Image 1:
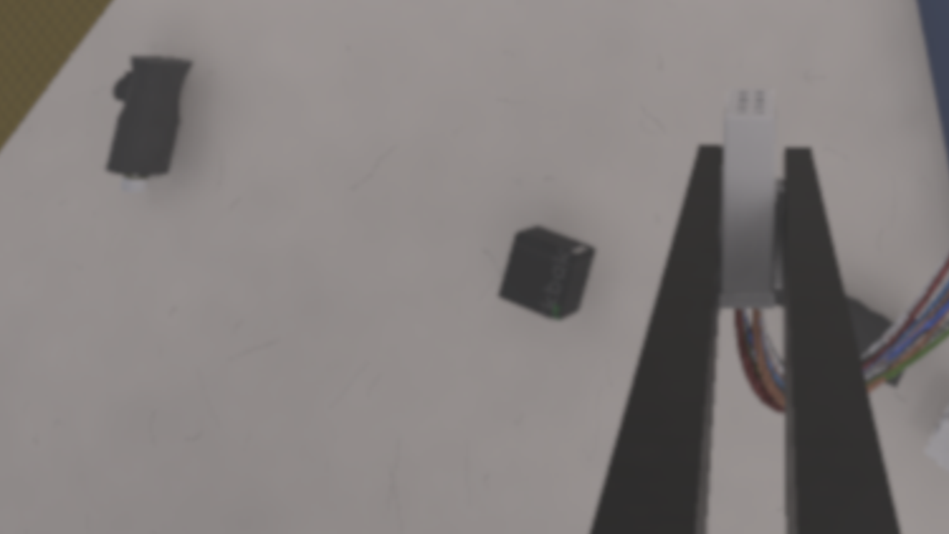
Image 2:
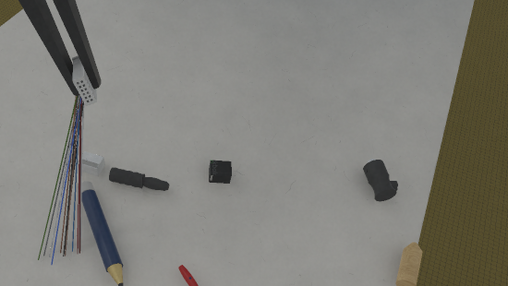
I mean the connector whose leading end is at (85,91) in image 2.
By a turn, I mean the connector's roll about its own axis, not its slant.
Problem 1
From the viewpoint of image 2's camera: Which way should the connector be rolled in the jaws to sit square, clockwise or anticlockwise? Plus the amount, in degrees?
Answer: 0.0°
